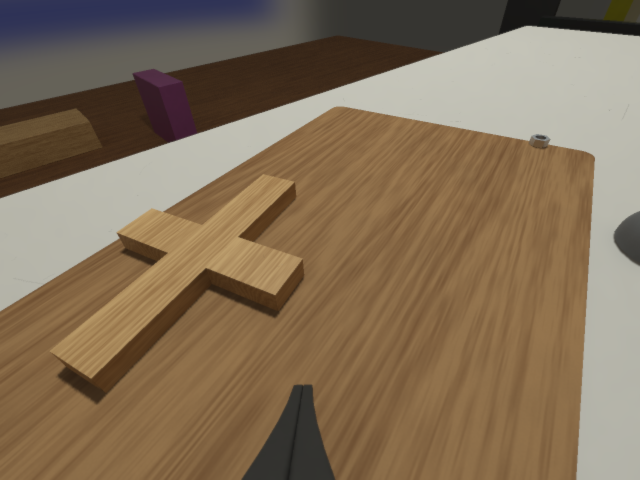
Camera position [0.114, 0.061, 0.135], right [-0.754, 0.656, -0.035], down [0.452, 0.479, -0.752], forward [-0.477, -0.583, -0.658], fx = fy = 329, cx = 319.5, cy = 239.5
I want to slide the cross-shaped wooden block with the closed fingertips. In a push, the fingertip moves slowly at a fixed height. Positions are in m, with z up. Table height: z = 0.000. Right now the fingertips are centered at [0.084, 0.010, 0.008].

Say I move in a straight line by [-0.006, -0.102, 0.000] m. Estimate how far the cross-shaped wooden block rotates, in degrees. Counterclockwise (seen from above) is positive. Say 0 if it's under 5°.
0

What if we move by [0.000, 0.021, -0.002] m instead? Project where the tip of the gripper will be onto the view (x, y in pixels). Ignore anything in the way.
[341, 436]

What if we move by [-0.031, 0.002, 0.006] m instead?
[362, 337]

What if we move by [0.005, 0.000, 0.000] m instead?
[293, 398]
